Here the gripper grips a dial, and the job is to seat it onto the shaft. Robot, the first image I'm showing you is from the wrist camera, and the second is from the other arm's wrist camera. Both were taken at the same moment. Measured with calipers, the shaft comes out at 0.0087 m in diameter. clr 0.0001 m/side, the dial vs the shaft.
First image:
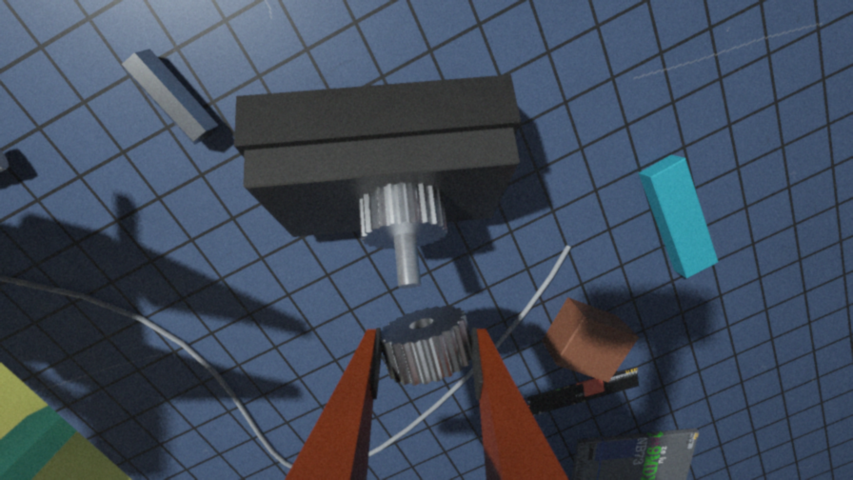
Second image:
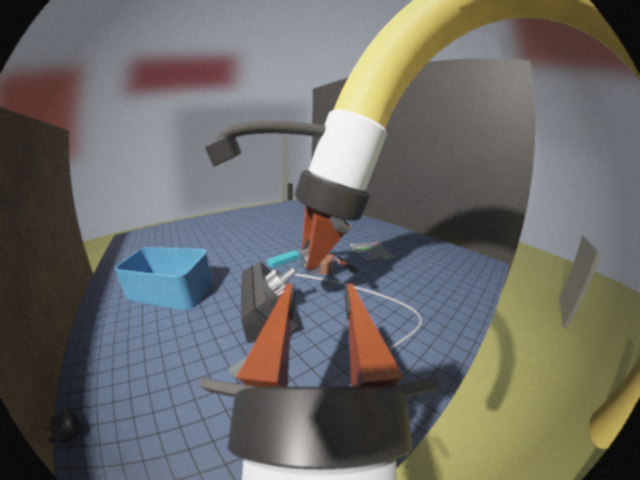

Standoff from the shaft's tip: 14.0 mm
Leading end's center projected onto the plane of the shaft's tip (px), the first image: (417, 286)
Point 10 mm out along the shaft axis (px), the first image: (412, 312)

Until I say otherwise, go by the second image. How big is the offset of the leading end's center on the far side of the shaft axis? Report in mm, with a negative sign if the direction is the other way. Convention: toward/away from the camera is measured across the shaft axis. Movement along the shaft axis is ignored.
+4.0

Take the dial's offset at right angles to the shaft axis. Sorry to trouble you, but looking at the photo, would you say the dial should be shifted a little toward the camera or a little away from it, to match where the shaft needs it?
toward

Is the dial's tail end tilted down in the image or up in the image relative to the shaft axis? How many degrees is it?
17° down

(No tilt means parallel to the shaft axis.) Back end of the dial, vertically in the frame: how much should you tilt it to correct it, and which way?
17°, up
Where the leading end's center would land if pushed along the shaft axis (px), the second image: (296, 270)
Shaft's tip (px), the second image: (295, 270)
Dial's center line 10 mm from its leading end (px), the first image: (428, 347)
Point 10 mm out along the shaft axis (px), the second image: (301, 265)
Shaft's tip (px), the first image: (409, 285)
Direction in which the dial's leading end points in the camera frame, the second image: [-0.88, 0.33, -0.34]
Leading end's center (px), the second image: (304, 263)
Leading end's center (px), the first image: (421, 323)

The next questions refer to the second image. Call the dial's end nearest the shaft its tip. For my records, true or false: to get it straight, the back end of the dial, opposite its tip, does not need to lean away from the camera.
True

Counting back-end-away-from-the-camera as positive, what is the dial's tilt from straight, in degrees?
21 degrees

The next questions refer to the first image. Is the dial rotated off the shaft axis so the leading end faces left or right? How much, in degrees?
9° left
